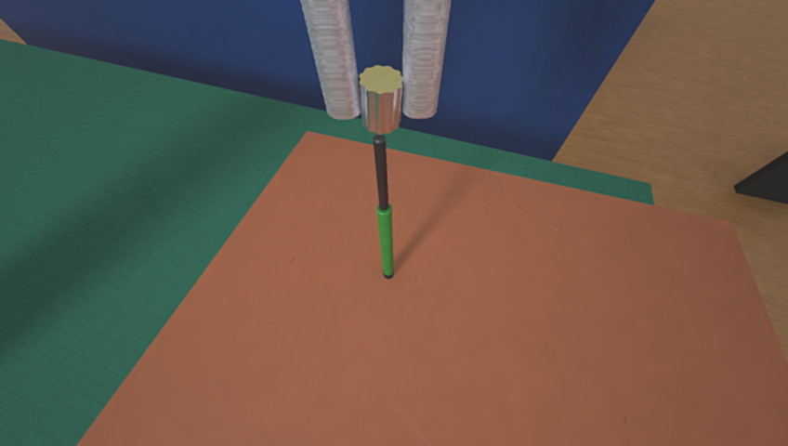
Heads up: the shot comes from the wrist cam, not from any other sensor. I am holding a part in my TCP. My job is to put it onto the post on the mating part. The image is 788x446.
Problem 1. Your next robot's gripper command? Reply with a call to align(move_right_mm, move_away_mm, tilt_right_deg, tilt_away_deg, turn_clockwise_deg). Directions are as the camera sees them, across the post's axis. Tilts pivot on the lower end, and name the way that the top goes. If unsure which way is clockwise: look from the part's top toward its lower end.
align(-1.1, 0.1, -3, 4, 0)
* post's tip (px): (379, 137)
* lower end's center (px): (380, 120)
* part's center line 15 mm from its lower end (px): (381, 84)
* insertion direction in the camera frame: [0.02, 0.54, 0.84]
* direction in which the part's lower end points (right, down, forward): [-0.05, 0.48, 0.88]
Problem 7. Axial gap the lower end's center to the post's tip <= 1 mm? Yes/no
no
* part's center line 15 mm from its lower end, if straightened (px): (378, 82)
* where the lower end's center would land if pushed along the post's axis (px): (381, 137)
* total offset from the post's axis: 1.1 mm
